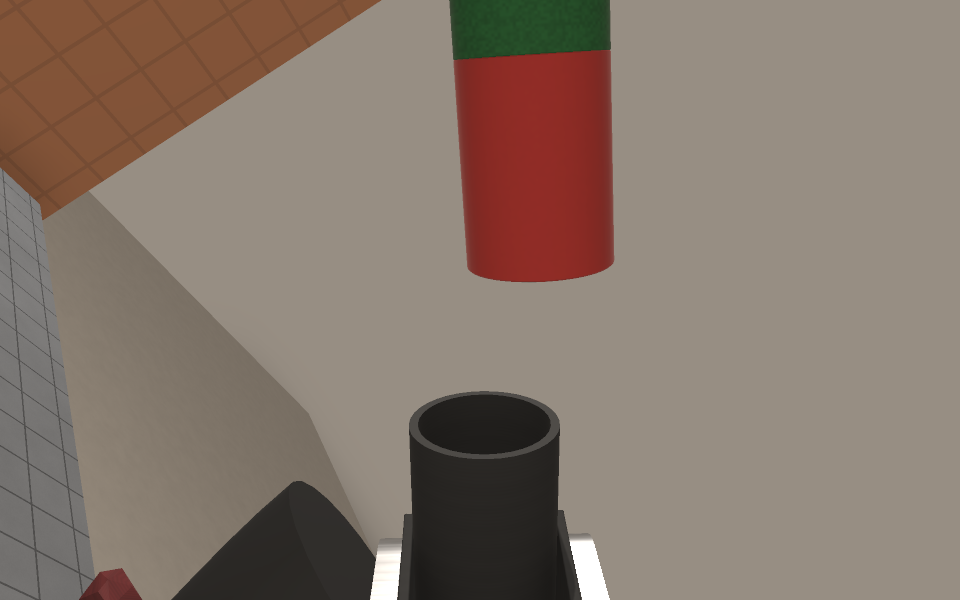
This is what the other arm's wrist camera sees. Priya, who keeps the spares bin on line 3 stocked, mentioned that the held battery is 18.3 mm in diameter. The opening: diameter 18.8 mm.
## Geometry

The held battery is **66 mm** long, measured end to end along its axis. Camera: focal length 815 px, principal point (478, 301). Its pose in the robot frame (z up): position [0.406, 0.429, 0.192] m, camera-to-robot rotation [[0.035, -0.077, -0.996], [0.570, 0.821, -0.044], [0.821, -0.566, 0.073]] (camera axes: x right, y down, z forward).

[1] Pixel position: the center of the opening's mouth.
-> (484, 422)
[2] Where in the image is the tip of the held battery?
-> (540, 265)
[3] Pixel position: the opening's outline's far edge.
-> (486, 394)
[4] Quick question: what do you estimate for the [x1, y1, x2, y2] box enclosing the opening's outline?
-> [418, 394, 550, 454]
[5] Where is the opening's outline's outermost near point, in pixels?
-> (482, 454)
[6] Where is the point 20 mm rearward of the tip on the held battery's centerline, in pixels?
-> (533, 101)
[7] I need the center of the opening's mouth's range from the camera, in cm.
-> 11.7 cm
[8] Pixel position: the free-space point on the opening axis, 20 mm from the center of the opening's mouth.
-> (483, 287)
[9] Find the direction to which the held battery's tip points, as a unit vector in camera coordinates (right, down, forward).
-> [0.06, 0.96, 0.28]
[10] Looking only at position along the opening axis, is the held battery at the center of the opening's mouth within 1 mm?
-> no
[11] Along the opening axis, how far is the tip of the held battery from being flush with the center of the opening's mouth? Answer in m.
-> 0.0246 m
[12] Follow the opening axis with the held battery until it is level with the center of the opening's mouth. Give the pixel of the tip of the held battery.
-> (537, 442)
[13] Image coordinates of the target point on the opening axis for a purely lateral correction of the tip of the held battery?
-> (483, 253)
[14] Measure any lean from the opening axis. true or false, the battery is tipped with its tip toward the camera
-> true
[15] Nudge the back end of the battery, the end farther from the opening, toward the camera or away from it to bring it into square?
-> Toward the camera
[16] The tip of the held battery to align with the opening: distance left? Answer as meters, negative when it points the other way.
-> 0.0073
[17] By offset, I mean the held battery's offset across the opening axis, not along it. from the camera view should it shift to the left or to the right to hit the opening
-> to the left
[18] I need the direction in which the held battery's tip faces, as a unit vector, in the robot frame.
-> [-0.35, 0.81, -0.47]
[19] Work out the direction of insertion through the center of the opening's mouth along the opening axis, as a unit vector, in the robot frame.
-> [-0.38, 0.77, -0.51]
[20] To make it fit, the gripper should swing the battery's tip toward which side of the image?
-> Left
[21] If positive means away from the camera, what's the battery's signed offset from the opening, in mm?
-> -5.8 mm
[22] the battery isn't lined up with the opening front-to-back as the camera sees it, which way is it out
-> forward, toward the camera
